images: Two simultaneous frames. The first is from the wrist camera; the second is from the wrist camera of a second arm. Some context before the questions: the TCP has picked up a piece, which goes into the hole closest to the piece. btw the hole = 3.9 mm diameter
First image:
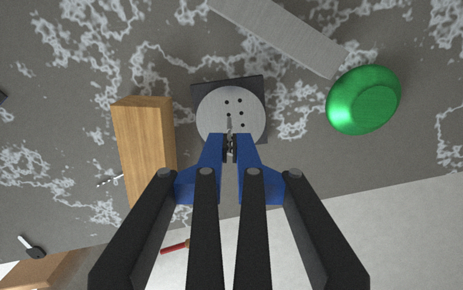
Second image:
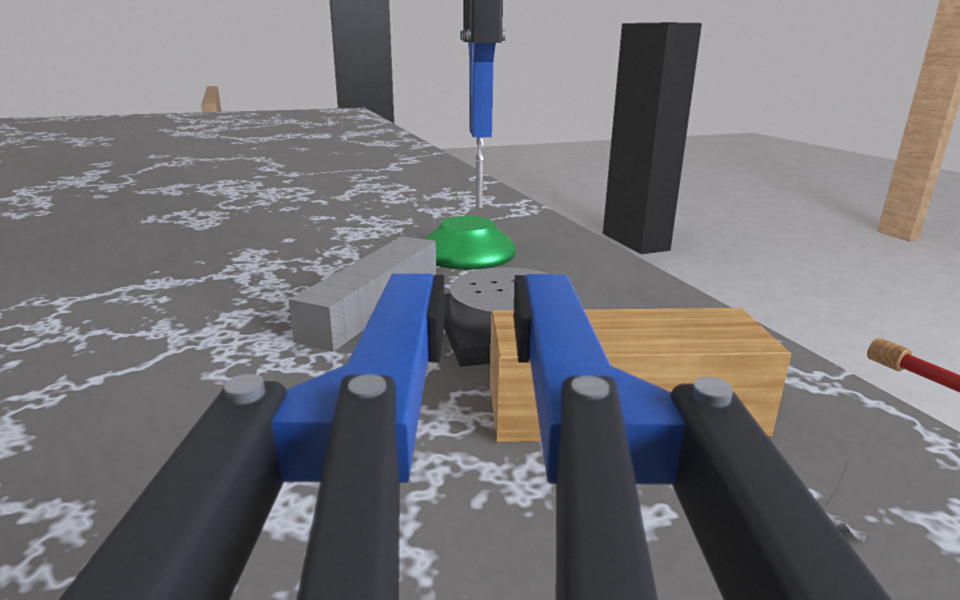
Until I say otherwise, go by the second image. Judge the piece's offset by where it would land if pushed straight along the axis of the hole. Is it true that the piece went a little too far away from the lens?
Yes
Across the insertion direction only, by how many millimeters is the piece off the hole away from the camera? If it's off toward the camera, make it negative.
+2.7 mm
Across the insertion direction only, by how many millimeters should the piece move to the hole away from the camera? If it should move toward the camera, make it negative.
-2.7 mm
